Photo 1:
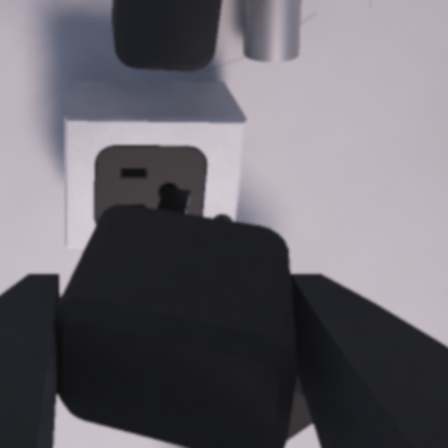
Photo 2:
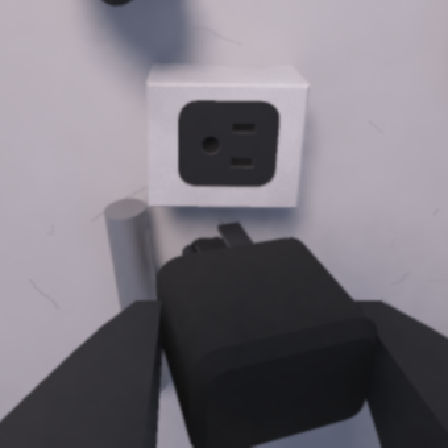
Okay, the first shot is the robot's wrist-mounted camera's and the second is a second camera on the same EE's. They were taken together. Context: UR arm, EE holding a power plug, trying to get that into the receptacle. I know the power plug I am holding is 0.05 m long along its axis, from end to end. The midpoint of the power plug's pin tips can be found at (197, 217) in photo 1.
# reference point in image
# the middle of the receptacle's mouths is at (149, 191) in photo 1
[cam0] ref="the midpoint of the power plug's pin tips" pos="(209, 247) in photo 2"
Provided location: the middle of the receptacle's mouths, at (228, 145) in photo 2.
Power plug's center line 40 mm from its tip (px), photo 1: (172, 346)
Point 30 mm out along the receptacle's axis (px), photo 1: (160, 254)
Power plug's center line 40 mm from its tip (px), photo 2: (270, 357)
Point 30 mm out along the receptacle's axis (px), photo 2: (235, 184)
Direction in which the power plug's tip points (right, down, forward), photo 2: [-0.27, -0.33, 0.90]
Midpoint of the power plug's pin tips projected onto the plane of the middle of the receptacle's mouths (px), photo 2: (205, 187)
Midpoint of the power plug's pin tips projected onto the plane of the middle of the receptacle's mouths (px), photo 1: (176, 144)

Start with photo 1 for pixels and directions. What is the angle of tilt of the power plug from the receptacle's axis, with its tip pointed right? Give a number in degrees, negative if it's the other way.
15.3

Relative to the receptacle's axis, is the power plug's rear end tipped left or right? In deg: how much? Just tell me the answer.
Left, 15.3°

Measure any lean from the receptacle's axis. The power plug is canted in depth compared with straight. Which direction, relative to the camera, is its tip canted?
Away from the camera

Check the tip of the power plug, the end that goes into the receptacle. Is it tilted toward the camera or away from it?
Away from it

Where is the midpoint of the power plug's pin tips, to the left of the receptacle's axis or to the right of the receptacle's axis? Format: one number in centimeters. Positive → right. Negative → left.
1.10

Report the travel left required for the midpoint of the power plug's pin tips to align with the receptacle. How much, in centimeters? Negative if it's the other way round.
1.10

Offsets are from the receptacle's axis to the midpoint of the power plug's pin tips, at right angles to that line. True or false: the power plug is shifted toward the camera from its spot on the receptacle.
True

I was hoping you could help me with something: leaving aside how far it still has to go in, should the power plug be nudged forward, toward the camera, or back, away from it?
back

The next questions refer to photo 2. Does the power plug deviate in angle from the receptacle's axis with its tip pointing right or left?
Left

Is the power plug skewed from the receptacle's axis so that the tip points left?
Yes

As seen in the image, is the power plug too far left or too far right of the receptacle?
Too far left
